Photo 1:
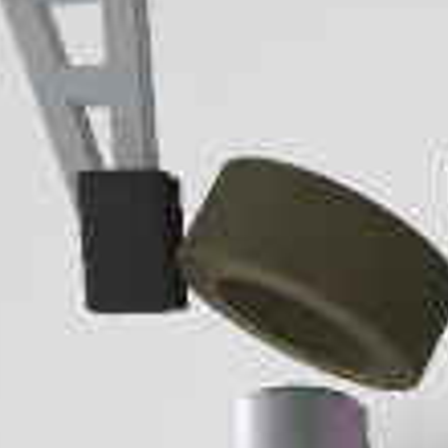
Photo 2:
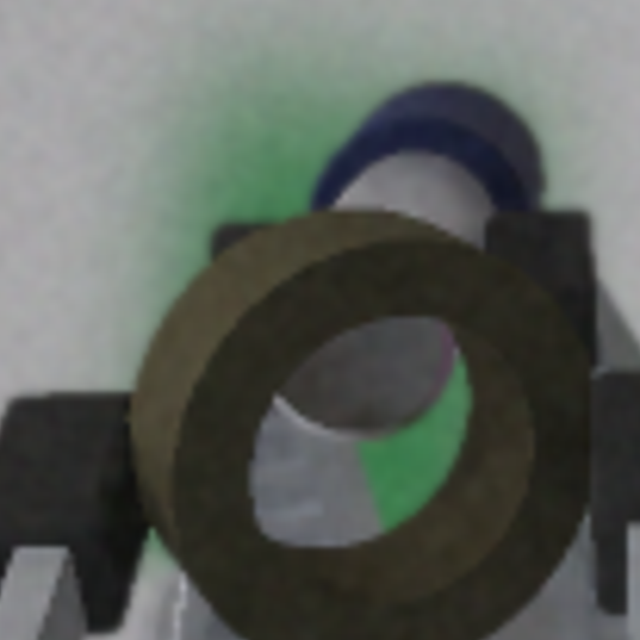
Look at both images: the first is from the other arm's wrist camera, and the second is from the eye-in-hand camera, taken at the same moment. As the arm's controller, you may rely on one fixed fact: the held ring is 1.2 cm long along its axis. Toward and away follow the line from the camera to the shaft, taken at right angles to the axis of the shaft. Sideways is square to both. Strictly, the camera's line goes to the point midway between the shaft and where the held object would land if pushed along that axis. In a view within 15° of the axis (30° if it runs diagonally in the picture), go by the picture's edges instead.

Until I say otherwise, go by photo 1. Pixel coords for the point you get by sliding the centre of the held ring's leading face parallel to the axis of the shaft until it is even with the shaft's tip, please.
(296, 397)
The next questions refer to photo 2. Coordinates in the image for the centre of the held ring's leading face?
(339, 414)
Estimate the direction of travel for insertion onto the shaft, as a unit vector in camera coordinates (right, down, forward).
[-0.01, -0.17, 0.98]
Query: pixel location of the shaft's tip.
(351, 346)
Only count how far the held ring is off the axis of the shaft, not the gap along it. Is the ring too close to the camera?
No.
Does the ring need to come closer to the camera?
Yes.
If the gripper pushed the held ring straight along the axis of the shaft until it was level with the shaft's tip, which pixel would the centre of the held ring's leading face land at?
(355, 383)
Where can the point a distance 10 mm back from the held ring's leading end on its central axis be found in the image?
(389, 455)
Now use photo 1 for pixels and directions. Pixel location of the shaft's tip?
(299, 406)
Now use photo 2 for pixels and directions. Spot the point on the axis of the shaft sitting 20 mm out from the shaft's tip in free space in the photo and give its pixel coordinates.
(310, 420)
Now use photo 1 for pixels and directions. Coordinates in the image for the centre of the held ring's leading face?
(296, 325)
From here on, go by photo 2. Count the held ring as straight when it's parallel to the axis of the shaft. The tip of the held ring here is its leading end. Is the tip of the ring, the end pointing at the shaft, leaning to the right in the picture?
No
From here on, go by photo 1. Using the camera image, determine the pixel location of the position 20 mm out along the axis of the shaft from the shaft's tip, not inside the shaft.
(298, 241)
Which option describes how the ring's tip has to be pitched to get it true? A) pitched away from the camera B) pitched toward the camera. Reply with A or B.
B
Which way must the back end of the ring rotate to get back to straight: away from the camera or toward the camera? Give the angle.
Away from the camera, 7°
